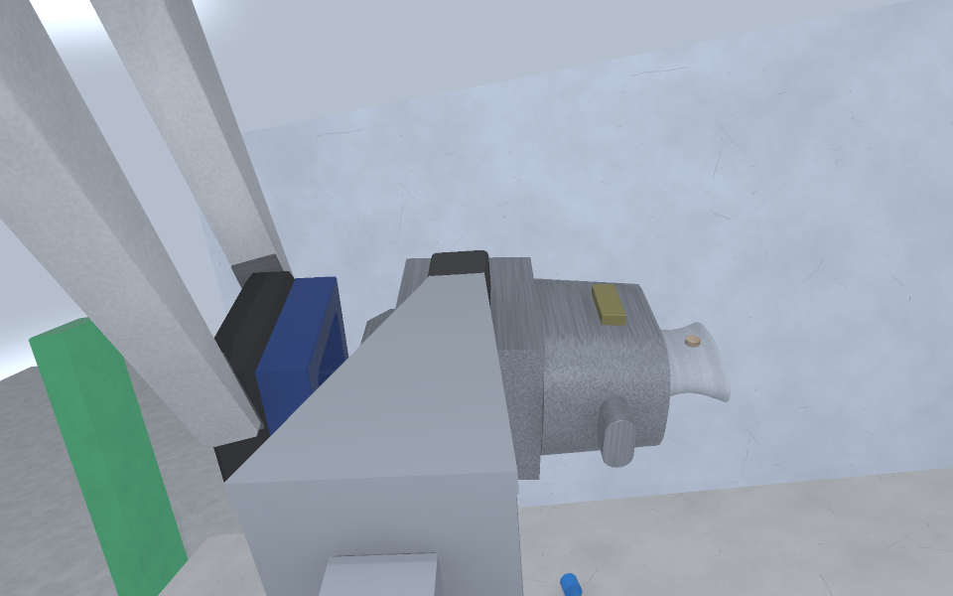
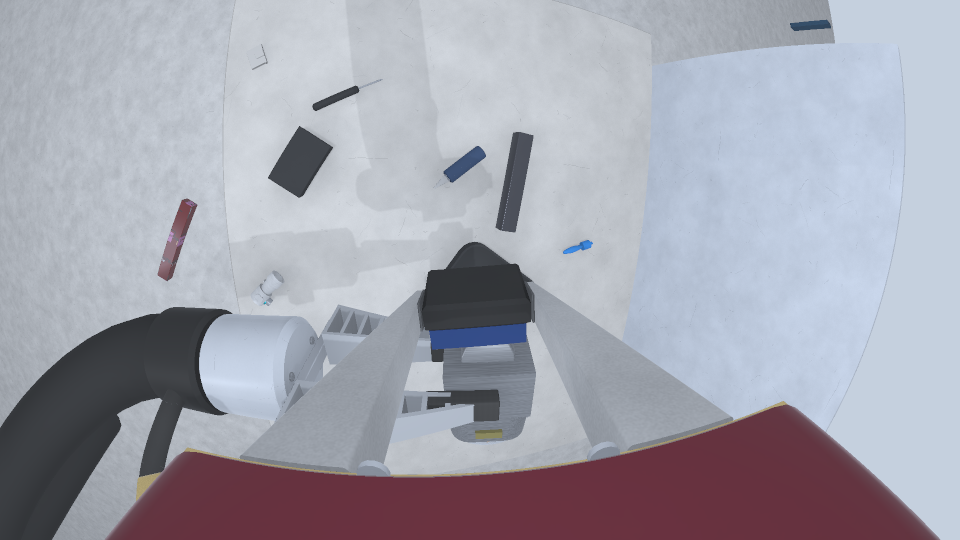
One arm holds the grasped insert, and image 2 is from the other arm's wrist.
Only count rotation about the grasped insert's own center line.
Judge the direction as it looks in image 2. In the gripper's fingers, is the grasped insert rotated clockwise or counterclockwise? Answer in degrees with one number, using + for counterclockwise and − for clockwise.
0

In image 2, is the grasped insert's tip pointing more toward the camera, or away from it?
toward
